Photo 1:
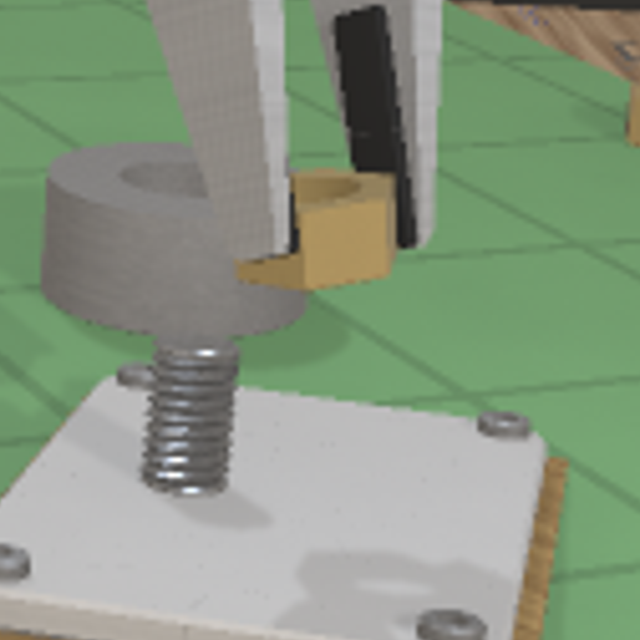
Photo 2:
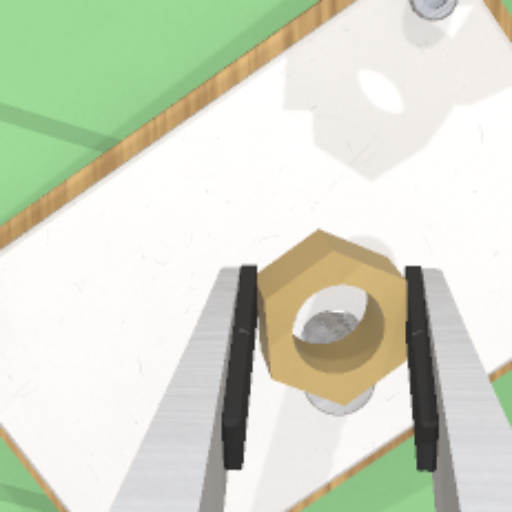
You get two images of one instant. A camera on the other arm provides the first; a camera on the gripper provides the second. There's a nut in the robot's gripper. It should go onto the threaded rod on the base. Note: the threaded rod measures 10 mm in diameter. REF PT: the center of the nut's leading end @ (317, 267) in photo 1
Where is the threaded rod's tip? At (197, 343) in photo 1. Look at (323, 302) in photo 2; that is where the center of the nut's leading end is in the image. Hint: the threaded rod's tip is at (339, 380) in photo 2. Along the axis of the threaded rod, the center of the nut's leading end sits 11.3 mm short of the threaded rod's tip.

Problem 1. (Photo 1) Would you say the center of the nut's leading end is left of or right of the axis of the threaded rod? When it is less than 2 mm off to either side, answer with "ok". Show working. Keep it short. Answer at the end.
Leading end at (317, 267), threaded rod at (197, 343)
Gap along the axis ≈ 11.3 mm
Pushed straight on, it lands at (306, 370)
Its miss has a component of 111.2 px right
Scale that way ≈ 9.3 px/mm
Offset = 111.2 / 9.3 = 12.0 mm
Final answer: Right
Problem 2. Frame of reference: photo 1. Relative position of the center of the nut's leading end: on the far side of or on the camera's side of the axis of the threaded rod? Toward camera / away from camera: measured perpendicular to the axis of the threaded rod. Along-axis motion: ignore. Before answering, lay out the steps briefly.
Photo 1: leading end at (317, 267), threaded rod at (197, 343)
Photo 2: leading end at (323, 302), threaded rod at (339, 380)
Let g be the gap along the axis, d the offset away from photo 1's camera, and s the offset to the right in photo 1
s ≈ 12.0 mm
In photo 1 it looks 9.2 mm out along the axis: 0.97 g + 0.23 d = 9.2
In photo 2 it looks -0.6 mm across the axis (right is positive): -0.83 d - 0.56 s = -0.6
Solving: g = 11.2 mm, d = -7.4 mm
Final answer: Camera's side
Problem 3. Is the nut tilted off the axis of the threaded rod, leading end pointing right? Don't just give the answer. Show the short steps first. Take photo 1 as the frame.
Leading end at (317, 267)
10 mm back along its center line: (311, 175)
If it were straight, that would be at (328, 174)
The difference has a component of 16.2 px left
At about 9.58 px/mm, that's 16.2 / 9.58 = 1.7 mm
Its back end leans asin(1.7 / 10) = 10° that way, so its leading end points right
Final answer: Yes
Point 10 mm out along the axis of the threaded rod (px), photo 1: (206, 253)
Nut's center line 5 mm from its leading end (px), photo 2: (332, 318)
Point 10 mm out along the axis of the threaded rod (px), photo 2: (343, 410)
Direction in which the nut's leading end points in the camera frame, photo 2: [-0.19, -0.21, 0.96]
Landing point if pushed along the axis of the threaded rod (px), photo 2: (320, 277)
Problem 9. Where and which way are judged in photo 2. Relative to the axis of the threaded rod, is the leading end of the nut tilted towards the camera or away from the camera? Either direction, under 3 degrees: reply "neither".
Towards
